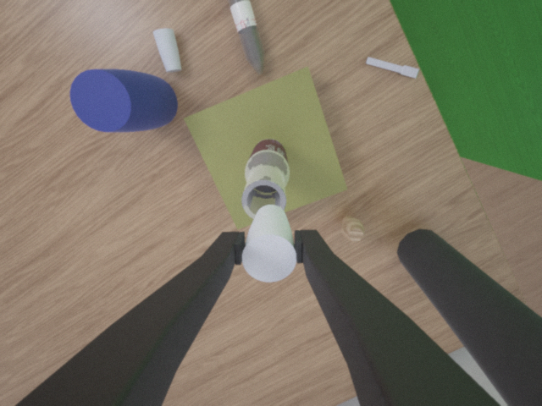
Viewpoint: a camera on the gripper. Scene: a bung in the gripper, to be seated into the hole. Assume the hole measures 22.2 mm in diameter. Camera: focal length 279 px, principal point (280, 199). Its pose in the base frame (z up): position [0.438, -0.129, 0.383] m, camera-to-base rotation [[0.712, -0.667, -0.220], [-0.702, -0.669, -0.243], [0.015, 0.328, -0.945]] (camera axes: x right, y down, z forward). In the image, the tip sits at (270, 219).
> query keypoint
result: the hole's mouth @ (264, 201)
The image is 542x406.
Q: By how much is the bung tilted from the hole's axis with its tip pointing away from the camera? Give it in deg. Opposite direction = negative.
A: 0
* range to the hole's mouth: 18.1 cm
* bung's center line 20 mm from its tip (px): (270, 235)
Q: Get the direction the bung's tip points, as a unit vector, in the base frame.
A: [0.00, 0.00, -1.00]
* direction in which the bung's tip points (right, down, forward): [-0.02, -0.33, 0.94]
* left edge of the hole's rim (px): (246, 200)
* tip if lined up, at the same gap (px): (262, 216)
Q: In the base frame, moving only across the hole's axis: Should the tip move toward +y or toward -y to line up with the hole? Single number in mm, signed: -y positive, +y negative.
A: -4.5
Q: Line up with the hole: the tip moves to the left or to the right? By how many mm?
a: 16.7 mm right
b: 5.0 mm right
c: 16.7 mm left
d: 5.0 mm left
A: d
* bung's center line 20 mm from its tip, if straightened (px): (270, 235)
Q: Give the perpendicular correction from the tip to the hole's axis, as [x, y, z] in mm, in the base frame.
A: [-2.4, 4.5, 0.0]
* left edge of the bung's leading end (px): (255, 218)
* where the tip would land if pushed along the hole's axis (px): (271, 203)
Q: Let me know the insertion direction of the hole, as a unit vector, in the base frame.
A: [0.00, 0.00, -1.00]
